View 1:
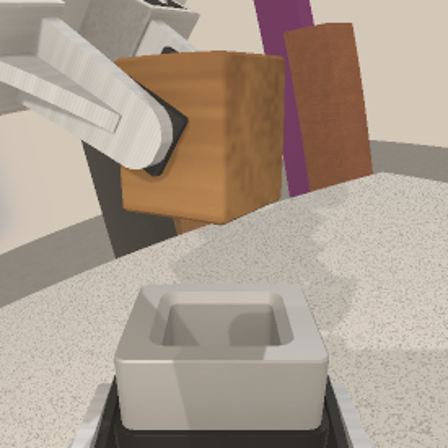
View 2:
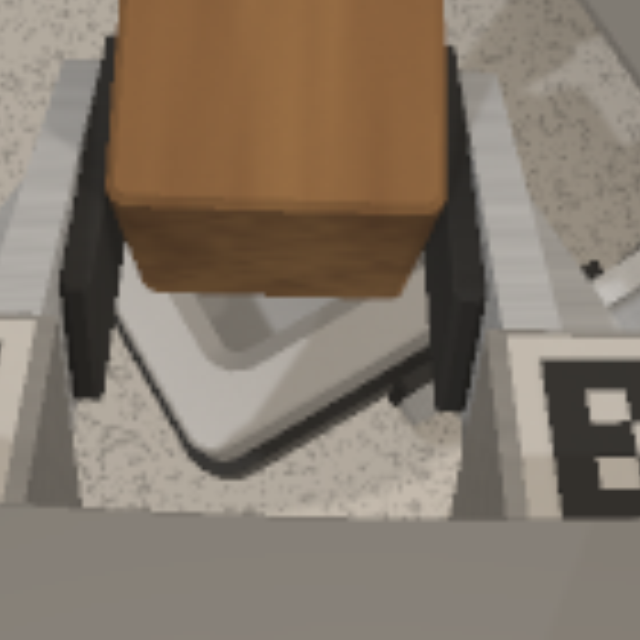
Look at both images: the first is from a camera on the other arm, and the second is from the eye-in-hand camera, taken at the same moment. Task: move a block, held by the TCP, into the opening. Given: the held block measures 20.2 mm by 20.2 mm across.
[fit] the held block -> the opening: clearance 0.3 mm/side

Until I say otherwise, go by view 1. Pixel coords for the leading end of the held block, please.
(204, 203)
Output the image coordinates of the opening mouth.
(221, 315)
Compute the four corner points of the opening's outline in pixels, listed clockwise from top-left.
(170, 295), (272, 295), (283, 340), (159, 340)
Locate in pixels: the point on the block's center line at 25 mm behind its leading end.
(202, 58)
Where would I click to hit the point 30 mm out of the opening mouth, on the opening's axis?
(221, 152)
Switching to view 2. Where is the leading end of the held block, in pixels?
(276, 170)
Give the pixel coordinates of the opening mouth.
(271, 203)
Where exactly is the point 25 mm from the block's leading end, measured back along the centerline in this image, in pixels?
(280, 51)
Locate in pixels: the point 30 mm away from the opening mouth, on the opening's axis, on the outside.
(250, 104)
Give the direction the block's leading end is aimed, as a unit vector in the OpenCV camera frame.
[-0.01, 0.34, 0.94]
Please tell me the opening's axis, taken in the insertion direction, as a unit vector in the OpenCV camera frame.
[0.05, 0.32, 0.95]
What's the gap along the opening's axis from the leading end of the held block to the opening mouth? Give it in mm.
21.1 mm
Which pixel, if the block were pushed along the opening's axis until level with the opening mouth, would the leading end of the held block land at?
(286, 230)
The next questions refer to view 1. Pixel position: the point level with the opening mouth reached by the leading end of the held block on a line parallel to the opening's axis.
(205, 315)
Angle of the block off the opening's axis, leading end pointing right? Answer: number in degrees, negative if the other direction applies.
0
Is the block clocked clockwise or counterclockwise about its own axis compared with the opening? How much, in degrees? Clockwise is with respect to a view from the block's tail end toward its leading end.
clockwise, 32°
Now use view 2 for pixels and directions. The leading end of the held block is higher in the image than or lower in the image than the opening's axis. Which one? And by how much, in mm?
lower, 2.6 mm
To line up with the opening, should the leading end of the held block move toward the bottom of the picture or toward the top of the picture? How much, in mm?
up, 2.6 mm
